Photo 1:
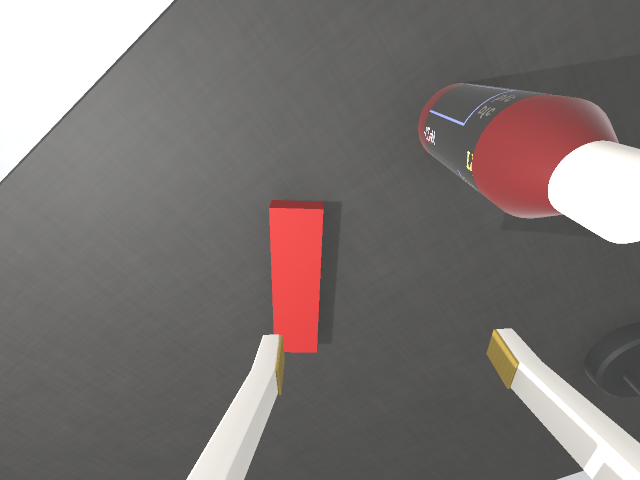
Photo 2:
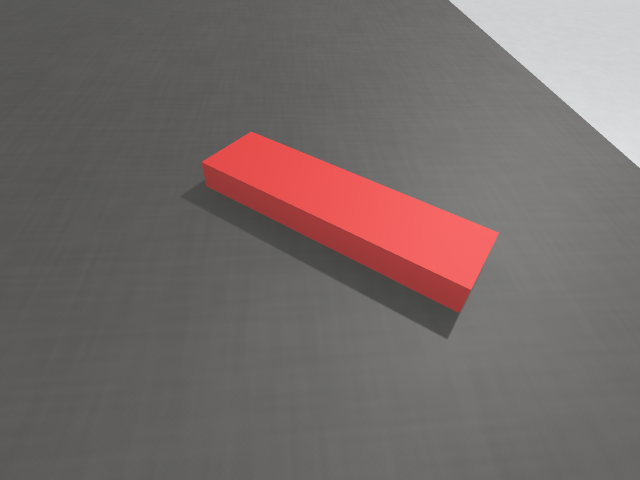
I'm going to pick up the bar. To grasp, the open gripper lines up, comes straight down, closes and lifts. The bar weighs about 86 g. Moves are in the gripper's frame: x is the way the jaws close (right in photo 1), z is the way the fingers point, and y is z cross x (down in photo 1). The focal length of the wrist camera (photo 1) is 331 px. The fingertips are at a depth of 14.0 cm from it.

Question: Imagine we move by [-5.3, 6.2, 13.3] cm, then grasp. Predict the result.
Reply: It's held firmly, and lifts cleanly.

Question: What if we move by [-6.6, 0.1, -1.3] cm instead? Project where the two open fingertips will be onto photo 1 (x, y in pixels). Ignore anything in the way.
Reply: [111, 378] and [336, 372]

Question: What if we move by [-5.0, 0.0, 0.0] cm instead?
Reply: [165, 349] and [372, 344]

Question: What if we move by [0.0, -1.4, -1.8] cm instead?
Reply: [276, 357] and [522, 351]
